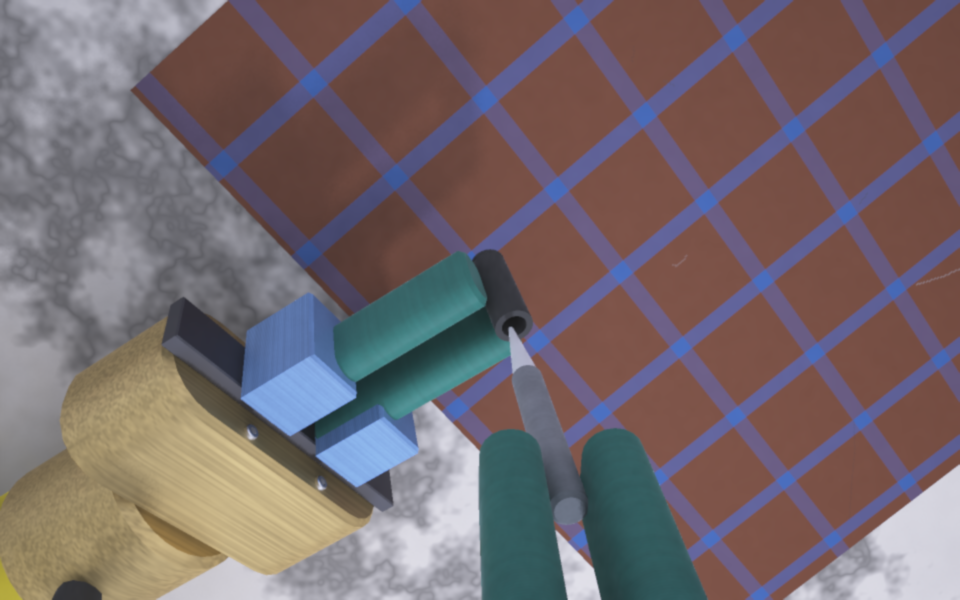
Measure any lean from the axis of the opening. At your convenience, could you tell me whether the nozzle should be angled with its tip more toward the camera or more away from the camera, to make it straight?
Toward
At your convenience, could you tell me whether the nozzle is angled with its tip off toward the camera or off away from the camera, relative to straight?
Away
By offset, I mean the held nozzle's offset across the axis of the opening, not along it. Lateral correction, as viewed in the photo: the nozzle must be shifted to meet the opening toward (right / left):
Right
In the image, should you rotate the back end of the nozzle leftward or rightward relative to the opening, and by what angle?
Rightward, 2°
